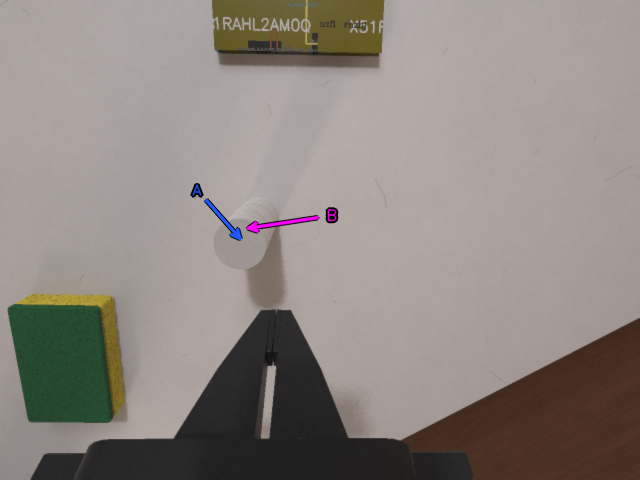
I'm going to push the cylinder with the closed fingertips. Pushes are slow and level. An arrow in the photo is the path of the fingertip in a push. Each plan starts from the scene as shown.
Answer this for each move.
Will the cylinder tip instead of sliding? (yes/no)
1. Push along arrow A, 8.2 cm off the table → yes
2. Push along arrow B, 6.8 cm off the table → yes
